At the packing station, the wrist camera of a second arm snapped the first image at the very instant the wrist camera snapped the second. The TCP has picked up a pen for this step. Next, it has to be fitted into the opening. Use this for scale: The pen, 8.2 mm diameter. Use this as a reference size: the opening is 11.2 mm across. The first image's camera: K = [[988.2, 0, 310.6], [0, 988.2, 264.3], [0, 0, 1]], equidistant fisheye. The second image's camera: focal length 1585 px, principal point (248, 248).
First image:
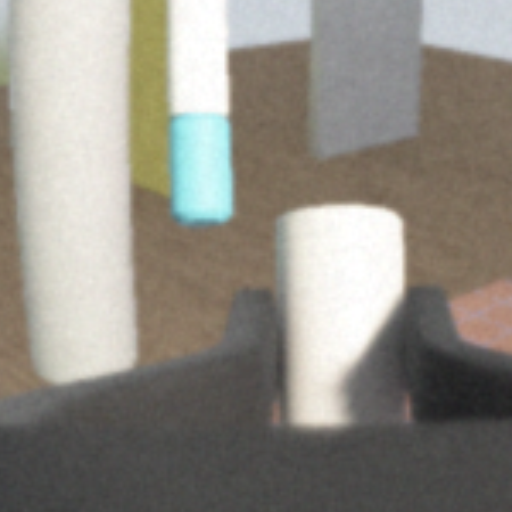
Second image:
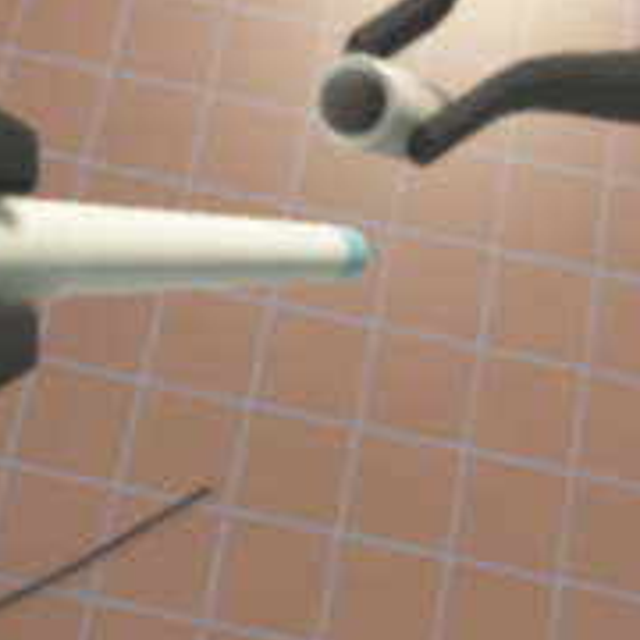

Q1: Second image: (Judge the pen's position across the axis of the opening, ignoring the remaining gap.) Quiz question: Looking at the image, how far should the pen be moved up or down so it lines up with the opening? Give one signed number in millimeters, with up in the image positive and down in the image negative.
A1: +23.7 mm

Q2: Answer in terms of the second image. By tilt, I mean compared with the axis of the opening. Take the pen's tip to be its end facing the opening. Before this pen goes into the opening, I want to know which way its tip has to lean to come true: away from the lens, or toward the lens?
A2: Toward the lens
